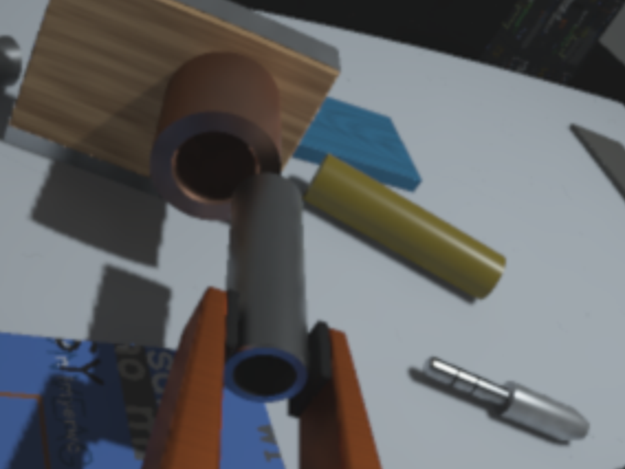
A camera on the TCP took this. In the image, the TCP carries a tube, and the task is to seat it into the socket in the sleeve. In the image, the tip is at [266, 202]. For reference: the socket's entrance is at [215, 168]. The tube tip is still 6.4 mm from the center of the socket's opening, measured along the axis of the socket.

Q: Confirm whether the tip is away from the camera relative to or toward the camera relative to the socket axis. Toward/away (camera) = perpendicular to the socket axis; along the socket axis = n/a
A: Away

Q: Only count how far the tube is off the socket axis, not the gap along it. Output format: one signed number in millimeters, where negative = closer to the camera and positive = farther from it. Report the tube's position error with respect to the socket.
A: 4.7

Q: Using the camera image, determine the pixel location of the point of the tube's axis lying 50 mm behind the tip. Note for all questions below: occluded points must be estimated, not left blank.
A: [264, 351]

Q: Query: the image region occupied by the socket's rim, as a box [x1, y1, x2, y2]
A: [174, 133, 256, 202]

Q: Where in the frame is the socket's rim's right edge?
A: [256, 171]

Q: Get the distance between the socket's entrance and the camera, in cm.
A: 19.8 cm

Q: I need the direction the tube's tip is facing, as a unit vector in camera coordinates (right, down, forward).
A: [0.00, -0.64, 0.77]

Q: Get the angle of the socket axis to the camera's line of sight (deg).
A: 34°

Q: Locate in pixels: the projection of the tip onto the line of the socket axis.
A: [213, 183]

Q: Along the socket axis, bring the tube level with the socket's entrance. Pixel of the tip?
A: [266, 187]
